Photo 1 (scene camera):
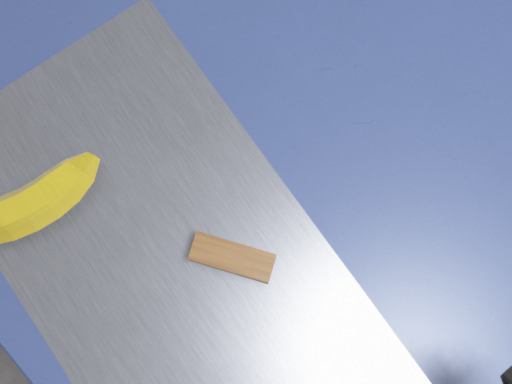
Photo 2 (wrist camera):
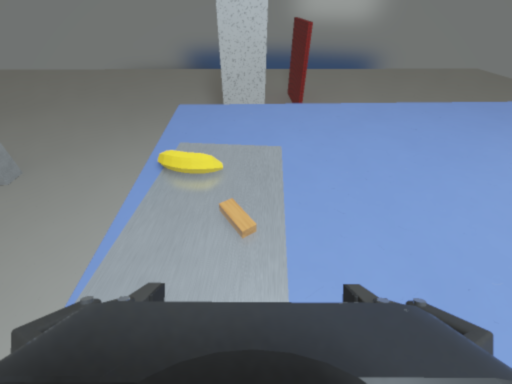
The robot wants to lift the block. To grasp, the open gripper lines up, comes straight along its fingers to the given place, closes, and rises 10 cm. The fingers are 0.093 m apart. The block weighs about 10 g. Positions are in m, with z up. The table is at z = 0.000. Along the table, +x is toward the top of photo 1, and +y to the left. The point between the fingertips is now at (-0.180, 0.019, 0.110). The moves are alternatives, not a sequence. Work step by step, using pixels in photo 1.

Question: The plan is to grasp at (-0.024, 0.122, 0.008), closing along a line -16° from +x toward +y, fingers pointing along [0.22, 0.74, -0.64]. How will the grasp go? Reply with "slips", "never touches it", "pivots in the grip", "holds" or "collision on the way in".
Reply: Open fingertips: (234, 255) and (270, 137)
Their height above the table: 0.008 m
Way in: a finger hits the block at (255, 264).
Answer: collision on the way in

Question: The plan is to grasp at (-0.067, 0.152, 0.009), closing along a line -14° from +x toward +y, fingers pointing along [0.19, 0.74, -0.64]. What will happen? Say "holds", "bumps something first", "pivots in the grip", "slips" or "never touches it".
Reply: Open fingertips: (193, 316) and (227, 192)
Their height above the table: 0.009 m
Way in: clear.
The fingers overlap it by 0.014 m from their tips.
Width at the pads: 0.021 m
Once gripped, the pads press on it head-on.
Weight: about 10 g
Center of mass: (232, 257)
The pads can hold that.
Answer: holds

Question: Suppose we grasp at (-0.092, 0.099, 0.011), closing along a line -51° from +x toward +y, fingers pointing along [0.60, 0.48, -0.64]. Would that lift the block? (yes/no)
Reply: Open fingertips: (232, 329) and (334, 247)
Their height above the table: 0.011 m
Way in: clear.
Between the pads: nothing. They close 0.008 m short of it.
Answer: no

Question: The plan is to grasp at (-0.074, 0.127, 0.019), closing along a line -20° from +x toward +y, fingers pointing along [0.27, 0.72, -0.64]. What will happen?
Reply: Open fingertips: (221, 324) and (268, 200)
Their height above the table: 0.019 m
Way in: clear.
Between the pads: nothing. They close 0.002 m to the side of it.
Answer: The fingers miss it, and close on air.

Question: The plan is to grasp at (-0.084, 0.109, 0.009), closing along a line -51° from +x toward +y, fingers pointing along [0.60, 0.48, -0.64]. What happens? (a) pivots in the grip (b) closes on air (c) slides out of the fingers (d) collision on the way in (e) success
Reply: Open fingertips: (220, 318) and (320, 236)
Their height above the table: 0.009 m
Way in: clear.
The fingers overlap it by 0.004 m from their tips.
They meet a corner or a slope.
That's too steep for friction to hold.
Answer: c

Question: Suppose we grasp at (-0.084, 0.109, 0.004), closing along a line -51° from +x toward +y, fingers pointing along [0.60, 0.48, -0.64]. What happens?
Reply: Open fingertips: (219, 318) and (319, 238)
Their height above the table: 0.004 m
Way in: a finger hits the table at (325, 242).
Answer: A finger hits the table on the way in.
